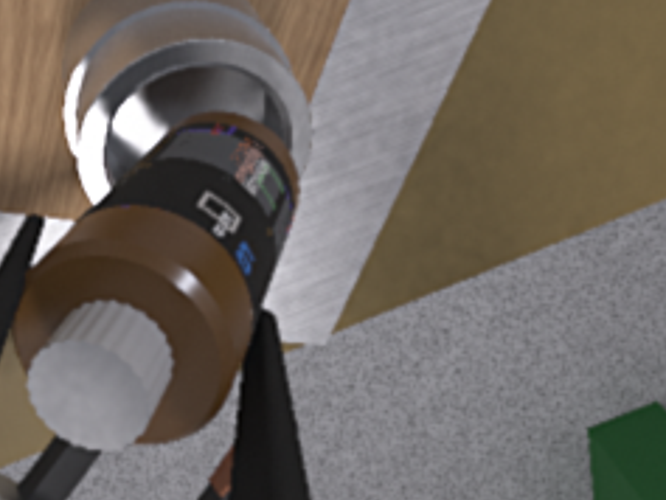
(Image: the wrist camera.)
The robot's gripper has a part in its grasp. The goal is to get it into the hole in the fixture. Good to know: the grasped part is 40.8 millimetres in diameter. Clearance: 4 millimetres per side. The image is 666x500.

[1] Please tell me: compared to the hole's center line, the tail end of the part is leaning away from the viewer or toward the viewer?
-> toward

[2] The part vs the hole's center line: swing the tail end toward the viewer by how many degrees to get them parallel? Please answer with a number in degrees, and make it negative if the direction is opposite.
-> -20

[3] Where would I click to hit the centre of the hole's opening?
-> x=198, y=151

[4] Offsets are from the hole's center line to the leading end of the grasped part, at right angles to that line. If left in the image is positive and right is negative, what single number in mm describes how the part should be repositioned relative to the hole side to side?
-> +3 mm

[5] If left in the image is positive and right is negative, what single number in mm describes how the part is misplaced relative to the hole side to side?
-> -3 mm

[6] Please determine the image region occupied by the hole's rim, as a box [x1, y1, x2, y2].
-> [108, 69, 285, 225]

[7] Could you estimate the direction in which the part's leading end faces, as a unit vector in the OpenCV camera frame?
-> [0.26, -0.35, 0.90]

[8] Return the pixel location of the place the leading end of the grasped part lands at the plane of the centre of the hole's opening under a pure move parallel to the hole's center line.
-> x=216, y=165

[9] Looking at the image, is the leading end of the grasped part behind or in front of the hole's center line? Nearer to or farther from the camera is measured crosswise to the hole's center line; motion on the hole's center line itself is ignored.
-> behind

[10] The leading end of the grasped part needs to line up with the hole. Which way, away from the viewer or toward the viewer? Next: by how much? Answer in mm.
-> 6 mm toward

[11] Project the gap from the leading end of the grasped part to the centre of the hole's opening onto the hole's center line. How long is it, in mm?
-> 9 mm

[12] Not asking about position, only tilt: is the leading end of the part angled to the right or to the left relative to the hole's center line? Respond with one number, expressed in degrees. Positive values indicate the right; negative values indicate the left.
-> +20

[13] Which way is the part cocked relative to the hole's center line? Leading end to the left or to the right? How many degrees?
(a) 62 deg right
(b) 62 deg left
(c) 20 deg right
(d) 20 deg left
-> c

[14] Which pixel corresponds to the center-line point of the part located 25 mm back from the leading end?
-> x=200, y=221

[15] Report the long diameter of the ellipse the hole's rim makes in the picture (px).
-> 180

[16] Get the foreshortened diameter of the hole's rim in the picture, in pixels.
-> 152

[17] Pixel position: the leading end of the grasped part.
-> x=224, y=183

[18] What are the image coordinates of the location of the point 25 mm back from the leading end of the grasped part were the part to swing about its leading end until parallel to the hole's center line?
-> x=247, y=239
